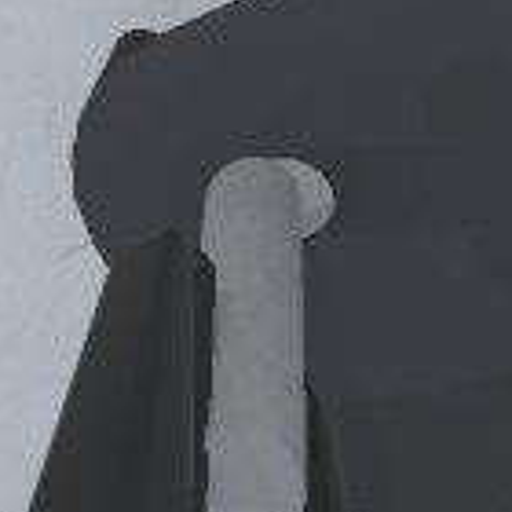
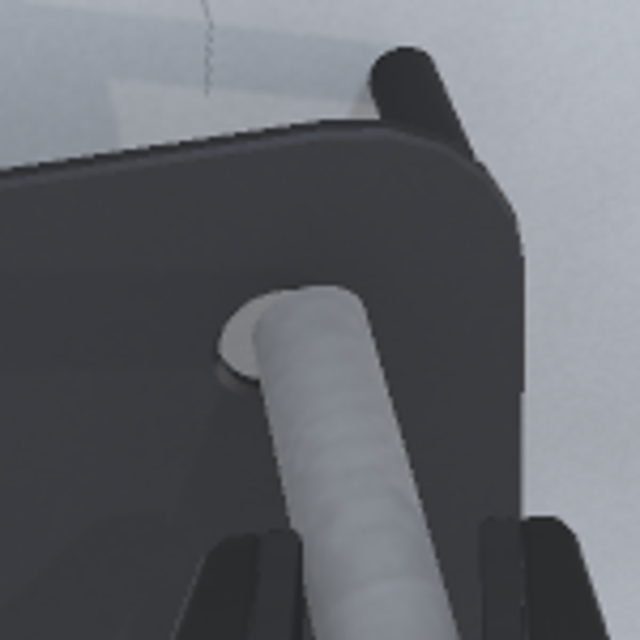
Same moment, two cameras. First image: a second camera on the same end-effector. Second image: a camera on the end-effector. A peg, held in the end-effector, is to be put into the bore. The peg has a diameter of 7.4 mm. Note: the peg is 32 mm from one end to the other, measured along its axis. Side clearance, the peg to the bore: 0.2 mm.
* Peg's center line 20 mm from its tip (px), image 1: (246, 361)
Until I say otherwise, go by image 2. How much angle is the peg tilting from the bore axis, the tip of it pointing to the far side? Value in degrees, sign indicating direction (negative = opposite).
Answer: -9
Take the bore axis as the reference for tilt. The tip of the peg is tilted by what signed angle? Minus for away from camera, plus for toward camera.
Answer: +9°
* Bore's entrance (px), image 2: (281, 345)
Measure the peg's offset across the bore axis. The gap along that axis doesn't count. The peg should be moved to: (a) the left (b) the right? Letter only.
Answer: a
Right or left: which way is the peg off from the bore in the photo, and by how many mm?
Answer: Right, 2.0 mm
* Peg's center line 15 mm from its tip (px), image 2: (359, 527)
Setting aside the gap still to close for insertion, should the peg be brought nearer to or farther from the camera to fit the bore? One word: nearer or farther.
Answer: farther
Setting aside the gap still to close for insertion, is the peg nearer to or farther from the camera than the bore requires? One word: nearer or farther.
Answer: nearer
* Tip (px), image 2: (309, 327)
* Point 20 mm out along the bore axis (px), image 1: (245, 391)
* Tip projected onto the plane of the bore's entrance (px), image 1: (255, 196)
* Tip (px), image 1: (253, 202)
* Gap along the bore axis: 0.7 mm
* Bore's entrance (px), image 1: (284, 207)
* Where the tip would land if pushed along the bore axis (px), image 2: (307, 320)
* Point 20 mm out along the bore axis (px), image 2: (335, 590)
